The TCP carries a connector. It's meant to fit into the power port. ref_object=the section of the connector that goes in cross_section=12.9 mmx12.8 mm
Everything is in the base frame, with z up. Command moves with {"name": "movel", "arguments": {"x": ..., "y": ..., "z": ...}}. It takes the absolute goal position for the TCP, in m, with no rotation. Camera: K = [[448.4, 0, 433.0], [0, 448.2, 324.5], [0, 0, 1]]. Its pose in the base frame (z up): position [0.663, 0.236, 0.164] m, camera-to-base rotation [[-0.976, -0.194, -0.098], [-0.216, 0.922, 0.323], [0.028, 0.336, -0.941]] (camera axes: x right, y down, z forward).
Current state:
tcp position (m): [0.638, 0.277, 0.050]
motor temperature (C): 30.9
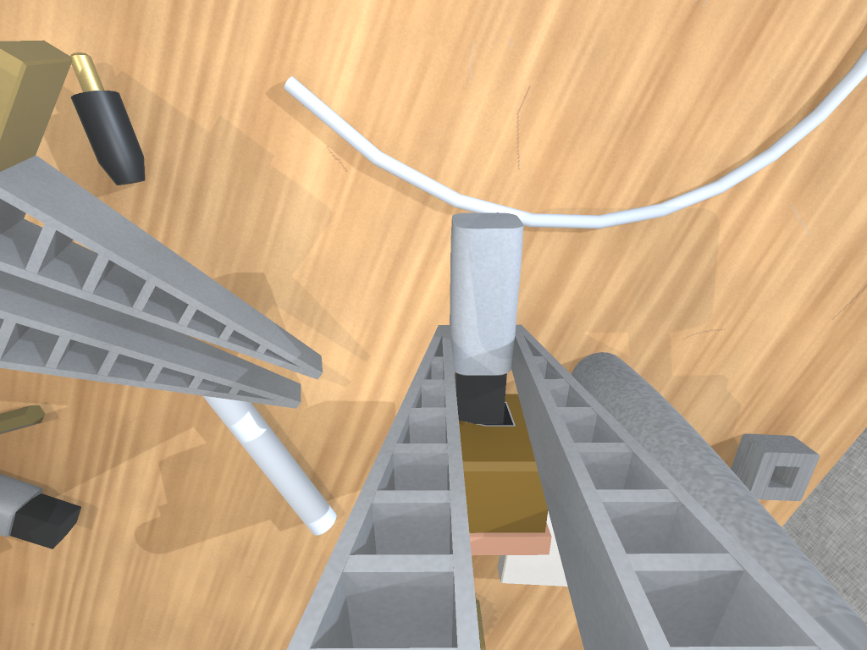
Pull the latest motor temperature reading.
30.9 C
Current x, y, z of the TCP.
[0.638, 0.277, 0.050]
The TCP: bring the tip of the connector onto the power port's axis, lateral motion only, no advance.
{"name": "movel", "arguments": {"x": 0.634, "y": 0.276, "z": 0.044}}
